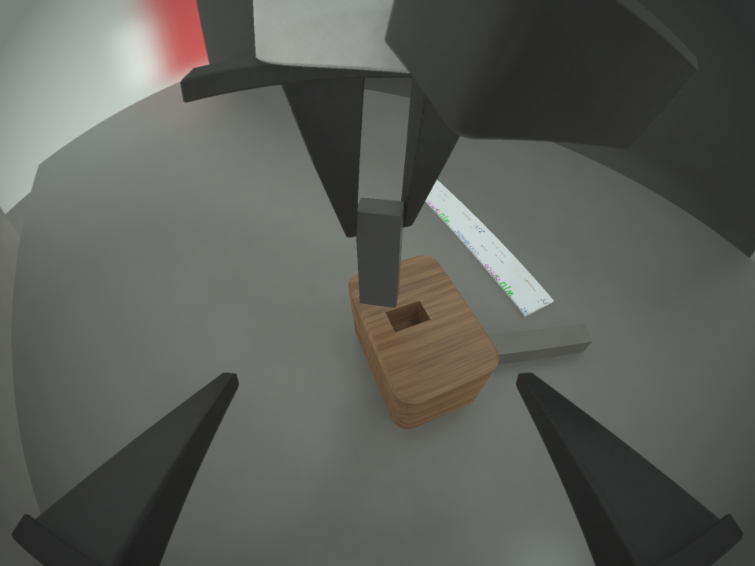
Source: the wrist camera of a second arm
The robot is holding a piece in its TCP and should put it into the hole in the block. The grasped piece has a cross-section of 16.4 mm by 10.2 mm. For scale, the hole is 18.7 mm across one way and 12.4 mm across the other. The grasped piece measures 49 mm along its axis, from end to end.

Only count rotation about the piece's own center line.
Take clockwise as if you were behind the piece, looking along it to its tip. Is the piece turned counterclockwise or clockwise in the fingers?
clockwise
